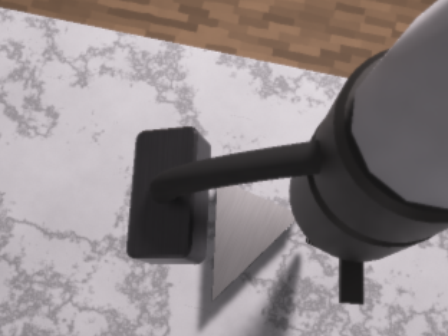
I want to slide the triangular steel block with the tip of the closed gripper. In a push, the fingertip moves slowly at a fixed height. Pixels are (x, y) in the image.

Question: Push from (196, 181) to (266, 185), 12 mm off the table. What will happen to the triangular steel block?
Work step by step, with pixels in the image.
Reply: In the image, it goes mostly right.
The center of mass is at (242, 233).
The push's line passes above the center of mass.
Pushing right, above the center of mass, turns it clockwise.
Answer: It slides, and turns clockwise by about 45° (seen from above).
